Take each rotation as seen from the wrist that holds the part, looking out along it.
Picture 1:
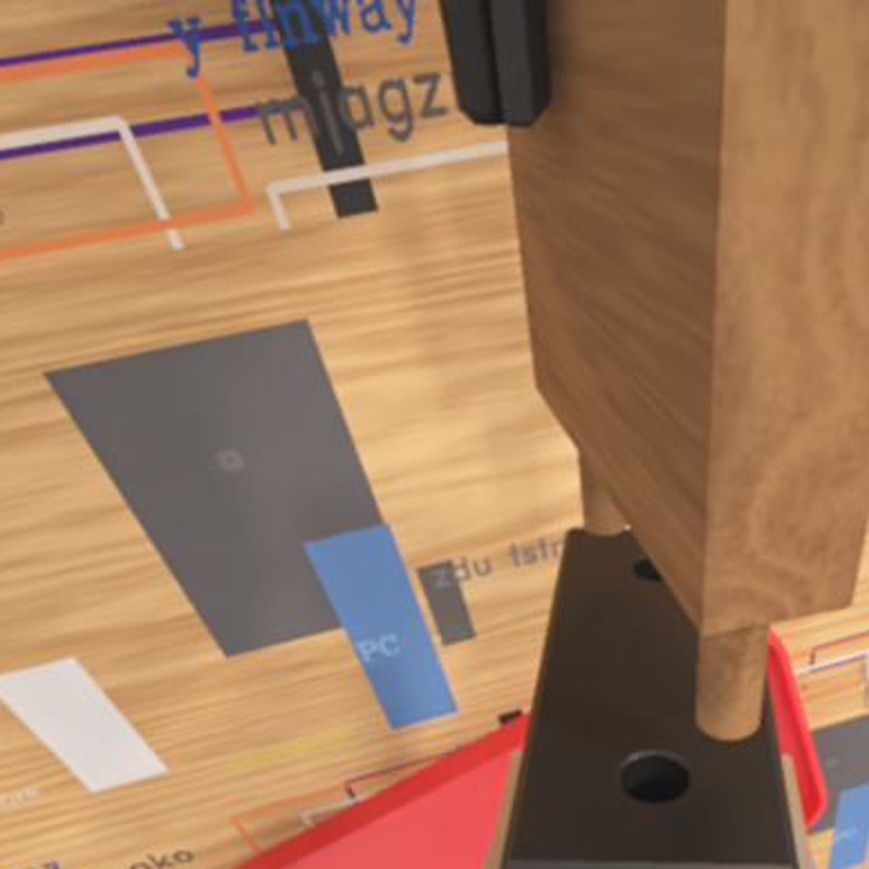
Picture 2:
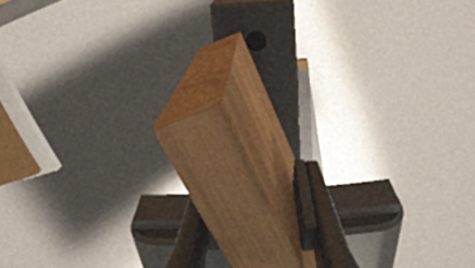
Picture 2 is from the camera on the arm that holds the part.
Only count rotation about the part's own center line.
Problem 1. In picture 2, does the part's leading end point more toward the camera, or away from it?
Away
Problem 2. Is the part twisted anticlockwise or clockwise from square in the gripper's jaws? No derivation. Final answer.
Anticlockwise
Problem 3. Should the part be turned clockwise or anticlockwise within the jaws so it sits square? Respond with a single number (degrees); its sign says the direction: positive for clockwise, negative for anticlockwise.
+23.8
